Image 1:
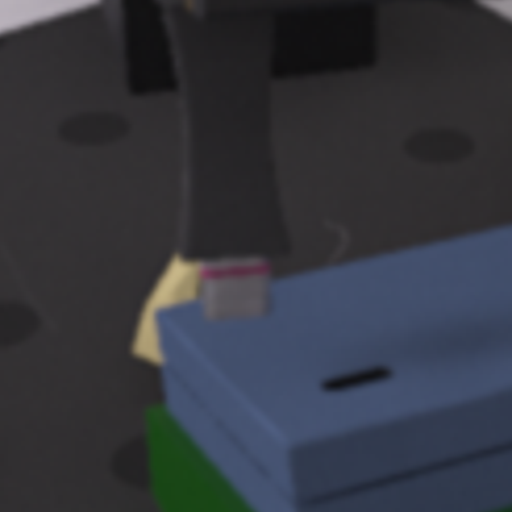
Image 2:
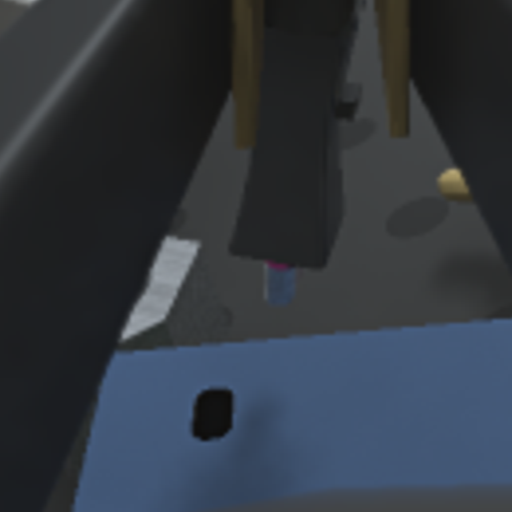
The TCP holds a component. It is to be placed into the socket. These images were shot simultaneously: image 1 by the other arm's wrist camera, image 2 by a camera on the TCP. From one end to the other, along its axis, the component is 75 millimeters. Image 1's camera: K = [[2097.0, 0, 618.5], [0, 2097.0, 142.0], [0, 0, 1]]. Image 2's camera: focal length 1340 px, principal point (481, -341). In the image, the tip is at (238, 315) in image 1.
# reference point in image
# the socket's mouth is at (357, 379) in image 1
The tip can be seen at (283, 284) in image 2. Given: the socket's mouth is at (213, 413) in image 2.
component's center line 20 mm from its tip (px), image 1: (227, 134)
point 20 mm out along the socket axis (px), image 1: (335, 205)
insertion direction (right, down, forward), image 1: [0.08, 0.96, 0.27]
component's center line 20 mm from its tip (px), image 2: (298, 127)
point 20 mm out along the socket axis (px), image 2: (206, 236)
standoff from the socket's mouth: 7.7 mm
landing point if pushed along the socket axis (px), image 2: (285, 347)
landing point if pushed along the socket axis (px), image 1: (247, 380)

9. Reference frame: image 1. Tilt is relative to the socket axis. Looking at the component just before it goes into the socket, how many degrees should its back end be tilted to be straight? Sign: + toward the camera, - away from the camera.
+8°

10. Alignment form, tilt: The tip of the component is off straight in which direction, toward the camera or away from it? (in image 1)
The tip is off straight by 8° toward the camera.

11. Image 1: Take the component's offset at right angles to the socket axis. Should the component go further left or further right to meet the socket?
right

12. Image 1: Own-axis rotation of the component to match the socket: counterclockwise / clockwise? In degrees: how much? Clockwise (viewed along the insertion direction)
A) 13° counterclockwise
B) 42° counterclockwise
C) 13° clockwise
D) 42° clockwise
A

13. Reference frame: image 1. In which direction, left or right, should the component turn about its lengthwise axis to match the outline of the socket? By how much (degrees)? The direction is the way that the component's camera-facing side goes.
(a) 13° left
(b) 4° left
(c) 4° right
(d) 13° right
d

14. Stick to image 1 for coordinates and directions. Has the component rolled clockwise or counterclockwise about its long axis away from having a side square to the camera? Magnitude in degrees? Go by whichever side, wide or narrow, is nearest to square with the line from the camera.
Can't tell exactly from this view: probably between 13° clockwise and 15° counterclockwise. A closer look or another angle would help.

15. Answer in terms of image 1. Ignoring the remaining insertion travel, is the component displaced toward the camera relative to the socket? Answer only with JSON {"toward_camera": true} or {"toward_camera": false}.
{"toward_camera": false}

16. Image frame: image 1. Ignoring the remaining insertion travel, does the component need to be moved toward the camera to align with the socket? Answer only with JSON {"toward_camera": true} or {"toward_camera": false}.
{"toward_camera": true}
